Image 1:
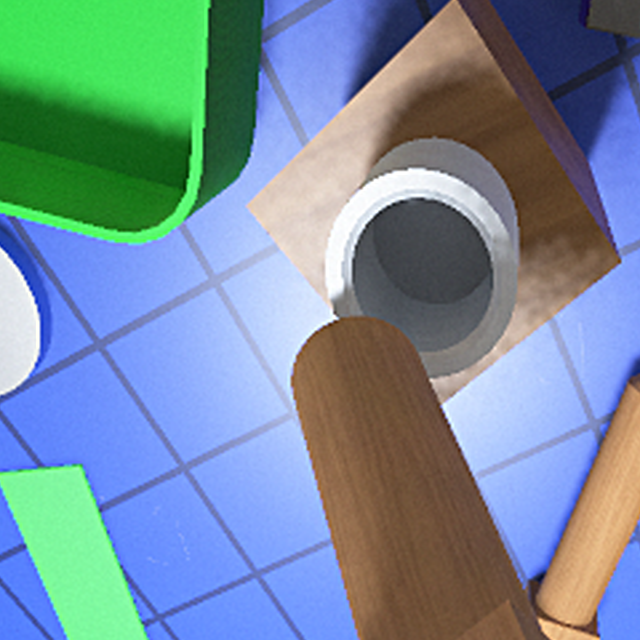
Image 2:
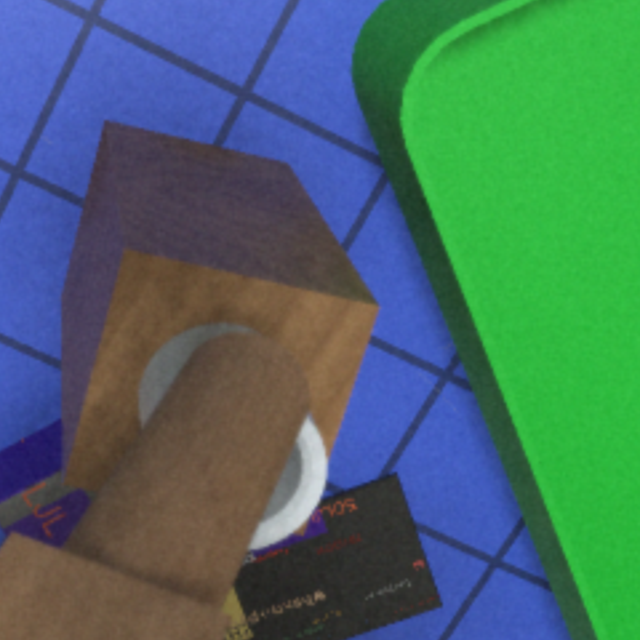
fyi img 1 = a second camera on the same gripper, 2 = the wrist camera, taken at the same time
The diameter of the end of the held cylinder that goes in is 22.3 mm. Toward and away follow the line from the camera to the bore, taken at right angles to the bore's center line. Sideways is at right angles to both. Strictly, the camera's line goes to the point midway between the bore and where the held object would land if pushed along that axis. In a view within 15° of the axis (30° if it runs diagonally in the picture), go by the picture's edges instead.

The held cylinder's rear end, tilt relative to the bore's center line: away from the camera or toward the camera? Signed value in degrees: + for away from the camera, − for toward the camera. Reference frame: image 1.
2
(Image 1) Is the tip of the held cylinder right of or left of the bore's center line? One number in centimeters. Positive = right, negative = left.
-0.47
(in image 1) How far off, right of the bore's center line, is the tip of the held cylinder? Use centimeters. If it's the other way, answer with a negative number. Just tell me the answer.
-0.47
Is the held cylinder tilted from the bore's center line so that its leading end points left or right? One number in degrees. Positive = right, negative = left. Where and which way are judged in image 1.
-19
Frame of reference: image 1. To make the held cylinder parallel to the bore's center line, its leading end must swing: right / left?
Right
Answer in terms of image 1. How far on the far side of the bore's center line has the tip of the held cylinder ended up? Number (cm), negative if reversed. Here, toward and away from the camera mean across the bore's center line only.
1.74
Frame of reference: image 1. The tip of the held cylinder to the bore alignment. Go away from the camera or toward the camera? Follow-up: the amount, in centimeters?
Toward, 1.74 cm
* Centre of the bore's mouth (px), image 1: (421,280)
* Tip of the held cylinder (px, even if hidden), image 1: (356,376)
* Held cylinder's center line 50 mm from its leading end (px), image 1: (418,551)
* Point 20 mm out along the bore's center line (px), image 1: (411,313)
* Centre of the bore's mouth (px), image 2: (237,472)
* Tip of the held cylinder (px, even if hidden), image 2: (246,388)
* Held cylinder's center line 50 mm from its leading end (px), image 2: (170,526)
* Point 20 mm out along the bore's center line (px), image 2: (251,523)
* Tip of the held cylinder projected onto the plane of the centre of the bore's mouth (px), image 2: (243,378)
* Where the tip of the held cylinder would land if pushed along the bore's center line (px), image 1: (359,367)
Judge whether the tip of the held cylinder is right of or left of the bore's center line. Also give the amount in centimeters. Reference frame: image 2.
Right, 0.56 cm
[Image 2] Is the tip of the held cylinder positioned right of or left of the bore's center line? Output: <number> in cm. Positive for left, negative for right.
-0.56
